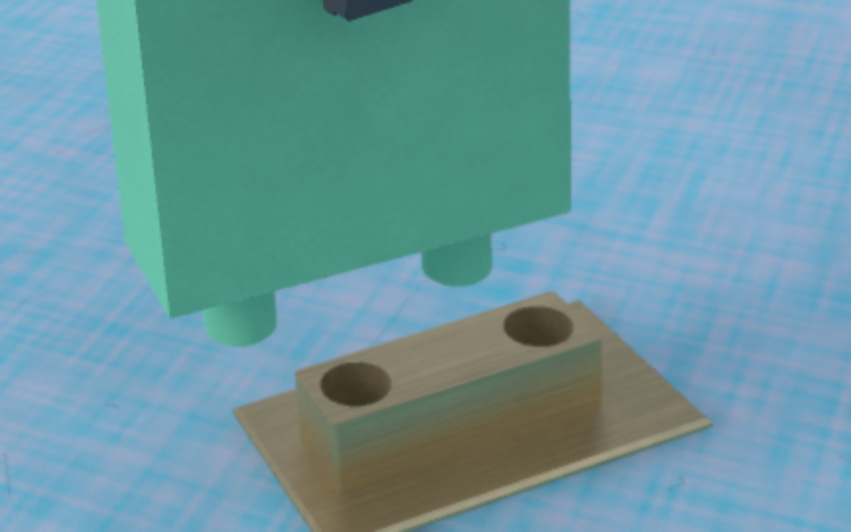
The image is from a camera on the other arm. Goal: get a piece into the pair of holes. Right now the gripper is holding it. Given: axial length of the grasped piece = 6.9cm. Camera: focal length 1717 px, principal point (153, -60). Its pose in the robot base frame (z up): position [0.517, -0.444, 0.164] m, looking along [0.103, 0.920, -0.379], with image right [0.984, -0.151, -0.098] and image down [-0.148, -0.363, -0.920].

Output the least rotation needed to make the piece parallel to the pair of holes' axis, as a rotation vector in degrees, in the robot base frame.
[0, 0, 0]
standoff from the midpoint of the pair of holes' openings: 26.1 mm
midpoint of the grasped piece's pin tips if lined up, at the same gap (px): (442, 194)
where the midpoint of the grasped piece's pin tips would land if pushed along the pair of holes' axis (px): (362, 468)

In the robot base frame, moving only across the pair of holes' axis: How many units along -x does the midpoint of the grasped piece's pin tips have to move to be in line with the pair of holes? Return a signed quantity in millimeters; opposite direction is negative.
-17.9

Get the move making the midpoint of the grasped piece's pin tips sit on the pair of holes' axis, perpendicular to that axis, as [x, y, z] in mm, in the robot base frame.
[17.9, 20.0, 0.0]
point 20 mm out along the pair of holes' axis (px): (443, 233)

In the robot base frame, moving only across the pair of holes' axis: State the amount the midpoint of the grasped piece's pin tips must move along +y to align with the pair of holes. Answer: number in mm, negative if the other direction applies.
20.0

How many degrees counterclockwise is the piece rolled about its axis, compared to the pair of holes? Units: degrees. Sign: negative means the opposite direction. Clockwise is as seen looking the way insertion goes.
-2

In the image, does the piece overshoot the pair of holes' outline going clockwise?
Yes.
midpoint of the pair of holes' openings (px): (448, 354)

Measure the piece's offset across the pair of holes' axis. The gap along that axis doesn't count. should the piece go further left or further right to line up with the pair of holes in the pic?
further right

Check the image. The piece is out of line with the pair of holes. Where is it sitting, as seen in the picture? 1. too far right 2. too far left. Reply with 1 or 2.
2

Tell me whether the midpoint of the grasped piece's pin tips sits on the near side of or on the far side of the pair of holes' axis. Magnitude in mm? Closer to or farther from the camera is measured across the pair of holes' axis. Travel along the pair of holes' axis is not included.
near side, 23.8 mm

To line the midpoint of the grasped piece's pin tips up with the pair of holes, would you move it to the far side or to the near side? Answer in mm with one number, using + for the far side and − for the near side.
23.8
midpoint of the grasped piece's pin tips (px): (351, 298)
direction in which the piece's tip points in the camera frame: [0.10, 0.92, 0.37]

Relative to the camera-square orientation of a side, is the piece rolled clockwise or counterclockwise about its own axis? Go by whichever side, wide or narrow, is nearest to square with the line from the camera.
counterclockwise
